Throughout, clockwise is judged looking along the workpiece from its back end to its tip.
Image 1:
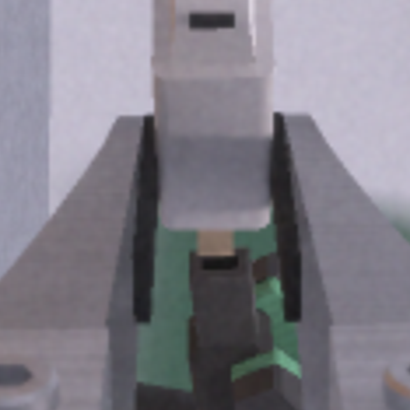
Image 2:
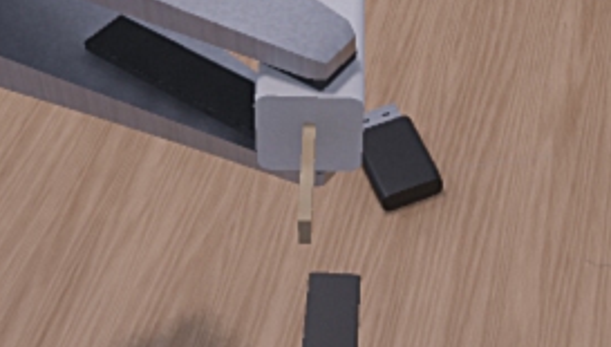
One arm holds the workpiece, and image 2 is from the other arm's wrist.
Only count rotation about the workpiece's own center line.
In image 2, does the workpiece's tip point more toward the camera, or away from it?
Toward
